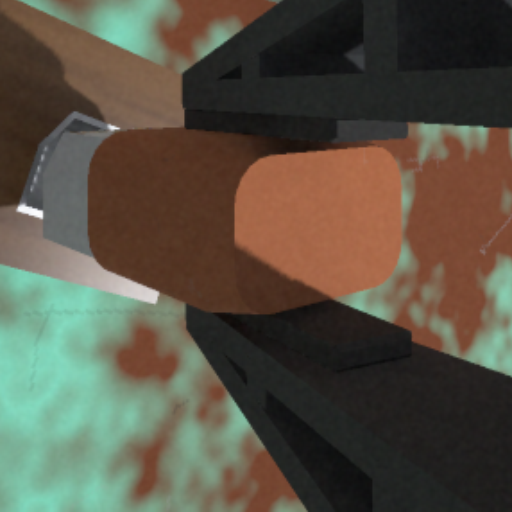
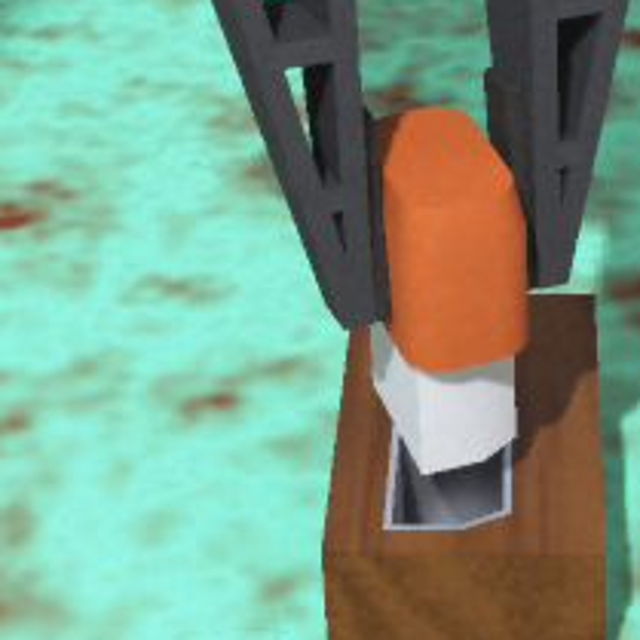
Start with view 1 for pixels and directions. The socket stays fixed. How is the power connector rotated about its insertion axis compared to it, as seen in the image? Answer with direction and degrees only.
counterclockwise 21 degrees

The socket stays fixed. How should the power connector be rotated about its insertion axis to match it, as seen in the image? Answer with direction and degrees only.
clockwise 21 degrees

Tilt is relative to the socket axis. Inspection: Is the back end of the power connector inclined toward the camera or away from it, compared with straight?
The back end is inclined 3° away from the camera.

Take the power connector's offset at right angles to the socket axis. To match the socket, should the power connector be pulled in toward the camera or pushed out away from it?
Pushed out
